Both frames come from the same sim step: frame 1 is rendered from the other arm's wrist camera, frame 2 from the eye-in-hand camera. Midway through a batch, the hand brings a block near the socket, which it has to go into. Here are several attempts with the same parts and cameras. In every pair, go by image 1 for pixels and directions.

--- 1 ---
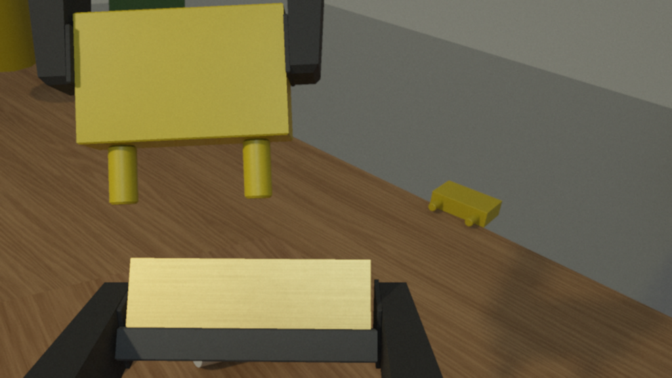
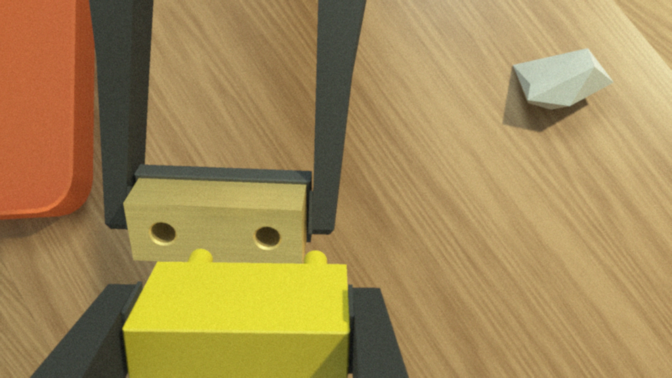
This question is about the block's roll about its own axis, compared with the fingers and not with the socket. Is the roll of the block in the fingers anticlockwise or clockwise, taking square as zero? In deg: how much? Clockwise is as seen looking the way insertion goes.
0 deg
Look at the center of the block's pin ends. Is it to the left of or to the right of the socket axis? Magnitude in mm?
17.4 mm left
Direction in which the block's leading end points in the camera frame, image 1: [0.05, 1.00, -0.05]
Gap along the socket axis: 15.6 mm

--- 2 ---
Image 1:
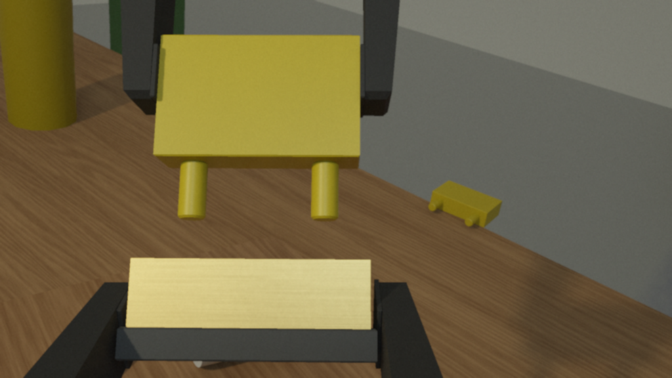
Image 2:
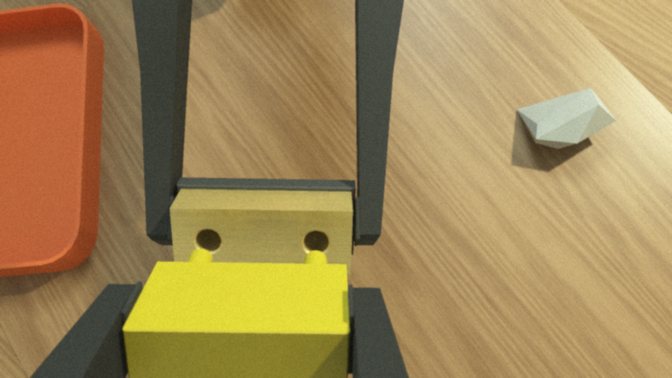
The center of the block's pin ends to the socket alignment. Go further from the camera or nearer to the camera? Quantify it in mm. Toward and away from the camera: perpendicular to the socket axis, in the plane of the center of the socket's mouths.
0.0 mm
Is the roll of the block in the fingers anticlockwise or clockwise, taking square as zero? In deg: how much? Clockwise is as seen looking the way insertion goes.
0 deg
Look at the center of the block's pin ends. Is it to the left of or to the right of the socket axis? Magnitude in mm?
0.0 mm
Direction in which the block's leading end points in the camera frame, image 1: [-0.01, 0.98, -0.20]
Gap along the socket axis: 11.5 mm

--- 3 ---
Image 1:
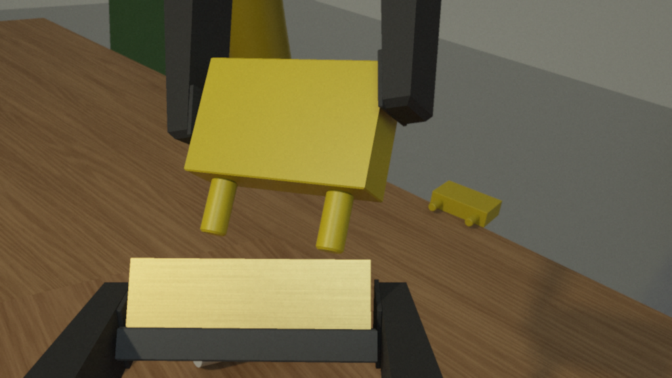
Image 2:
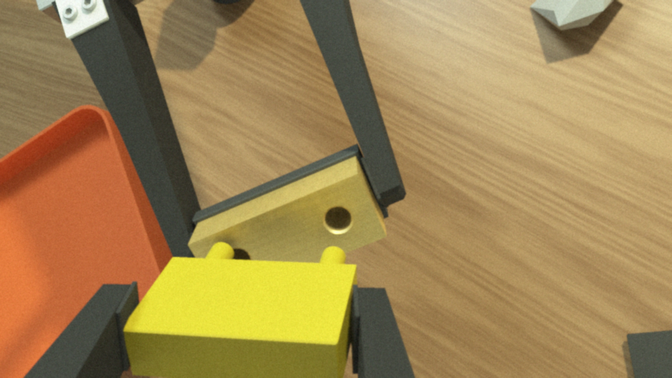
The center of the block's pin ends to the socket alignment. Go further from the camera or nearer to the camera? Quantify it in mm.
0.1 mm nearer
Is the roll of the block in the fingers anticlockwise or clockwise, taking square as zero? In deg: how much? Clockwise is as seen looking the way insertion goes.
4 deg anticlockwise
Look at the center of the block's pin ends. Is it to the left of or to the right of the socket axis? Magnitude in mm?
2.9 mm right
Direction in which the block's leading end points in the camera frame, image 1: [-0.19, 0.96, -0.20]
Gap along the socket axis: 5.5 mm

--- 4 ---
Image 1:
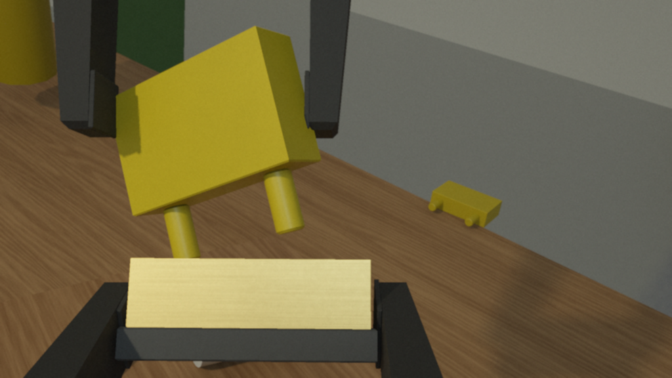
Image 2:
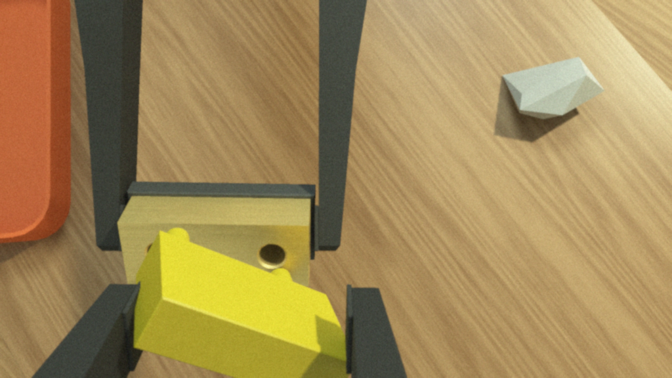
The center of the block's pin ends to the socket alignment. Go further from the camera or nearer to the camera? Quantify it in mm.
1.0 mm further
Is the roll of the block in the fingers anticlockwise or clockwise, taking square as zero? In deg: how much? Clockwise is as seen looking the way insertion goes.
30 deg clockwise
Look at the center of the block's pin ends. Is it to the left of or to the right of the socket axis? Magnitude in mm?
5.1 mm left
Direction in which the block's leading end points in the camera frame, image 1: [0.25, 0.96, -0.10]
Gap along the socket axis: 3.9 mm

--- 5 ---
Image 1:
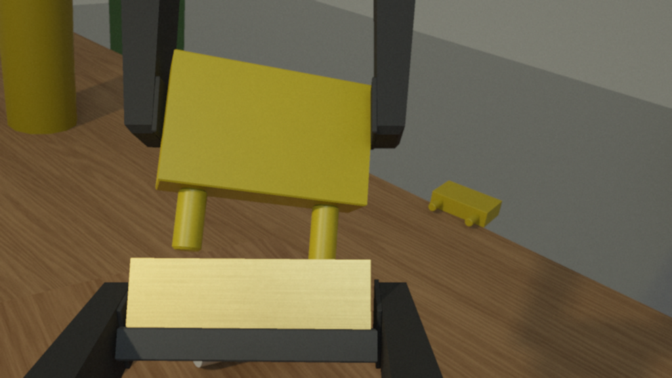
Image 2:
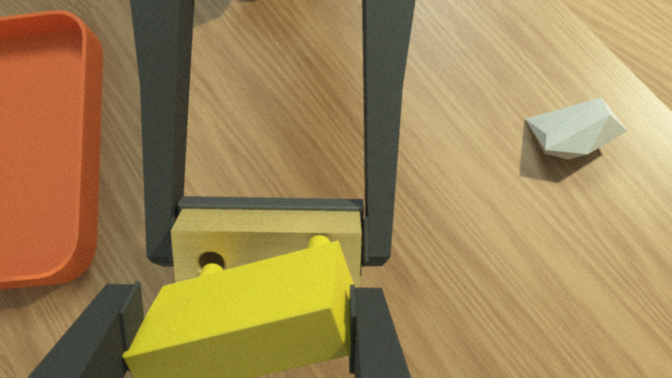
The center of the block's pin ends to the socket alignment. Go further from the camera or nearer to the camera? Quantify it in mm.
2.9 mm further
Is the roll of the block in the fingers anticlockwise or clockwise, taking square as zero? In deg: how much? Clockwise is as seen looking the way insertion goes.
19 deg anticlockwise
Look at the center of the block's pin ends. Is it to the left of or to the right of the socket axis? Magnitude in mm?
0.2 mm left
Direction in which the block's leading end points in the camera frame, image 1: [-0.07, 0.98, -0.20]
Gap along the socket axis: 1.3 mm
